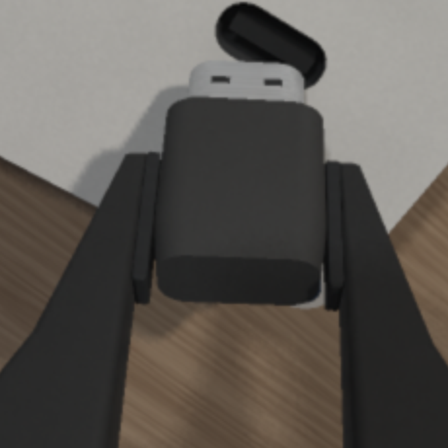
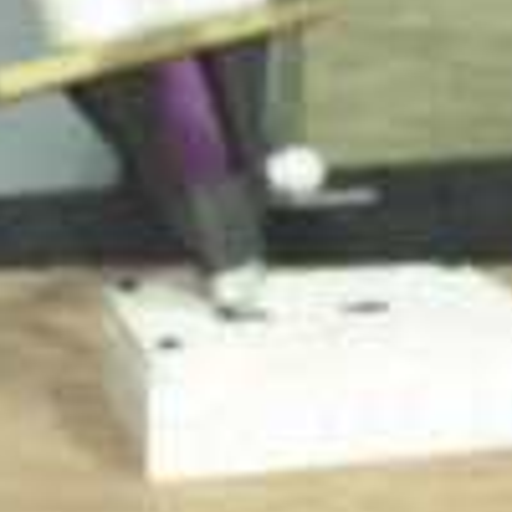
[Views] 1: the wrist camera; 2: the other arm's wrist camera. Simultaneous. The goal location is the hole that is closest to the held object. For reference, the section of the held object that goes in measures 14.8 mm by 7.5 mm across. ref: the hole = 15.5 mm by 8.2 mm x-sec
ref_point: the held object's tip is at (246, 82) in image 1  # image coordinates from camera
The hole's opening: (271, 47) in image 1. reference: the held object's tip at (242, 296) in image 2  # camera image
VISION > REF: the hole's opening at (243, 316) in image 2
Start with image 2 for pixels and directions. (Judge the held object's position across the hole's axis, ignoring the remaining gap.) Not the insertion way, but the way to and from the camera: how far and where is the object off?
4.1 mm too far from the camera
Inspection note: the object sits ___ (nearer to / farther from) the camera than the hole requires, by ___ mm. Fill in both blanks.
Farther from, 4.1 mm
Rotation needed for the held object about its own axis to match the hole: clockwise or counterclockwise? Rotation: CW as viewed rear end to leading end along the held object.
clockwise
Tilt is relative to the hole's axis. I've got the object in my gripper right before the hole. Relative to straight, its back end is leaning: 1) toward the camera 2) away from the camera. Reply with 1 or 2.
2
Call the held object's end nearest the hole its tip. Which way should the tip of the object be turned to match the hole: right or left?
Left
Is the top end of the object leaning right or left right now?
Left
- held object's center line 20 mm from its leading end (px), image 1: (241, 203)
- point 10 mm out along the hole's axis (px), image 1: (260, 82)
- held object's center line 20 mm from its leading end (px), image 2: (220, 222)
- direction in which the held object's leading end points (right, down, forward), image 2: [0.29, 0.95, 0.11]
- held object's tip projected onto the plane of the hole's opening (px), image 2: (241, 311)
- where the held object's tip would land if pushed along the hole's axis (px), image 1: (251, 68)
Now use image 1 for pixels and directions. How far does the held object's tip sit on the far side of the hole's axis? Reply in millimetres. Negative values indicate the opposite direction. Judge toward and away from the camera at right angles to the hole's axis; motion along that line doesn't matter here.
3.8
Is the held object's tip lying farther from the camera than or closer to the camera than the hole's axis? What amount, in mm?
3.8 mm farther
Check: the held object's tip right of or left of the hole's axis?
left
